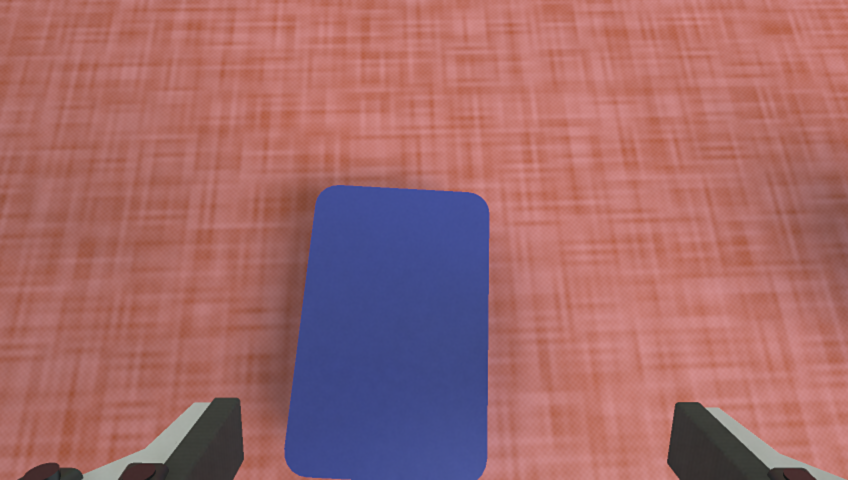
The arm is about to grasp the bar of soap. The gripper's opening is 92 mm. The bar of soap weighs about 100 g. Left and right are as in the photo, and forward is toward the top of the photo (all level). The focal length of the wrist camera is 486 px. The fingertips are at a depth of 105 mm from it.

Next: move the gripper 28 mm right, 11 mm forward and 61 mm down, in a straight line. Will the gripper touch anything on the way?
Yes.

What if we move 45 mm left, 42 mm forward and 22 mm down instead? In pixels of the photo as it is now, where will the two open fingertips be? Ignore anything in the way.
(125, 264) and (452, 269)
